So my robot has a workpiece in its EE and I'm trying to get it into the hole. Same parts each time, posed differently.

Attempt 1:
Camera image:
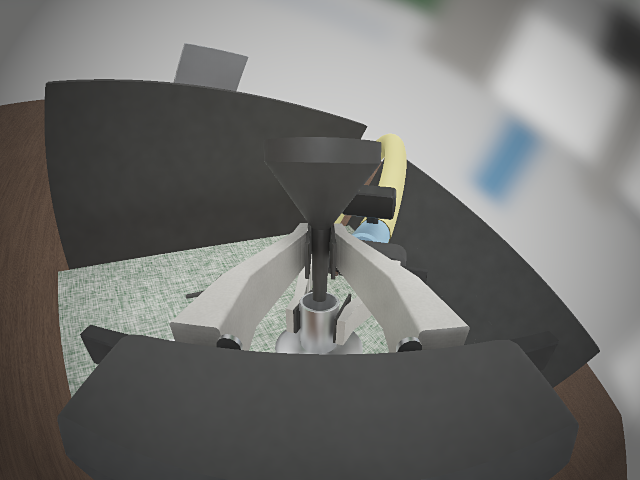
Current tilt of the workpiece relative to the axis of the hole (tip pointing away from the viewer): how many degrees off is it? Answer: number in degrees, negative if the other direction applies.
0

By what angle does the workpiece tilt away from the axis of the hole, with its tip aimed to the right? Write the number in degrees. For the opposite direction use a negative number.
0

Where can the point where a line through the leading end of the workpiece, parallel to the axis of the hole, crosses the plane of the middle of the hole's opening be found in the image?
x=319, y=299

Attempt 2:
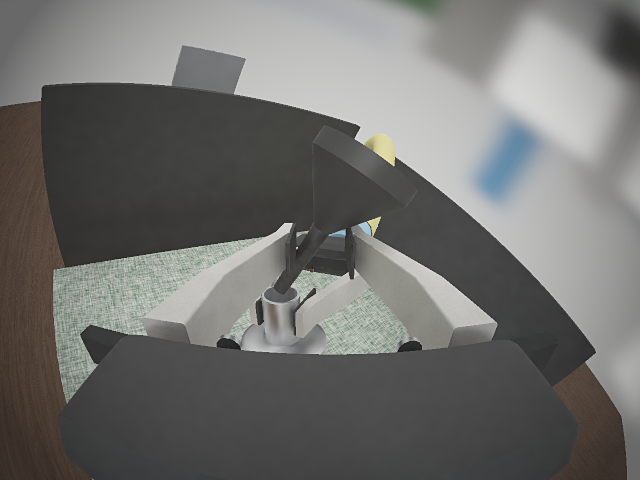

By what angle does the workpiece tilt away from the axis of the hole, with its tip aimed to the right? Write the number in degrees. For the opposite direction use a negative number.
-33

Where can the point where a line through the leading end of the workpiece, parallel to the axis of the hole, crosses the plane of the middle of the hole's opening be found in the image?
x=279, y=296

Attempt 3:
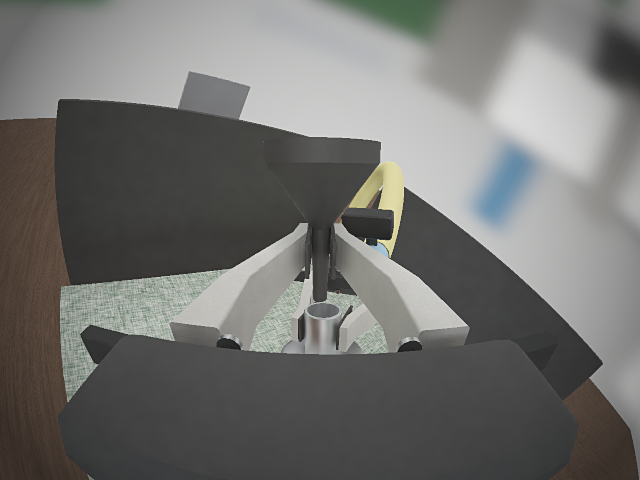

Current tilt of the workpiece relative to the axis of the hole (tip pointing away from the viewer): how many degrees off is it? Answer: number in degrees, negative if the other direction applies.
7

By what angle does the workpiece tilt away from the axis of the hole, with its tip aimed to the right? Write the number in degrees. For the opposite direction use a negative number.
0

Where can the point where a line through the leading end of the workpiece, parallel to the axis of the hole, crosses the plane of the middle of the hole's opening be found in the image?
x=319, y=313

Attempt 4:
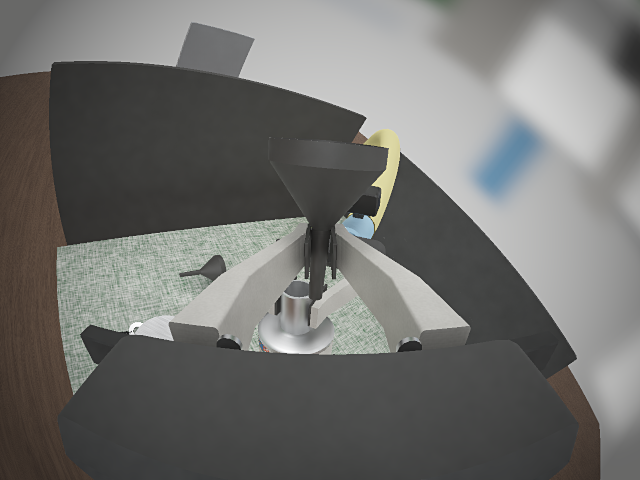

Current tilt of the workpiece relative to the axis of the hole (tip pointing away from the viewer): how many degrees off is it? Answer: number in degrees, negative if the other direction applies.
0

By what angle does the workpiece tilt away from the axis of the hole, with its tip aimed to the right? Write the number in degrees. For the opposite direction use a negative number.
0

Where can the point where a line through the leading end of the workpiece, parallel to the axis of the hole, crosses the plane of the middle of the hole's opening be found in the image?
x=314, y=306

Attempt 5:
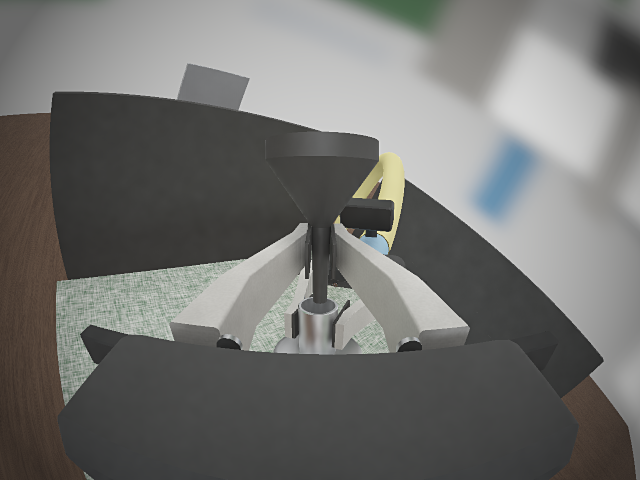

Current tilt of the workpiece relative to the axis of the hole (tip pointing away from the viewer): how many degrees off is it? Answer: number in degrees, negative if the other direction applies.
0

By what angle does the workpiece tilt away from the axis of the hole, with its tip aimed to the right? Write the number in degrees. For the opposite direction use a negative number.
0

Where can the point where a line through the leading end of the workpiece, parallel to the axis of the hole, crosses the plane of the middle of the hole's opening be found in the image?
x=319, y=305
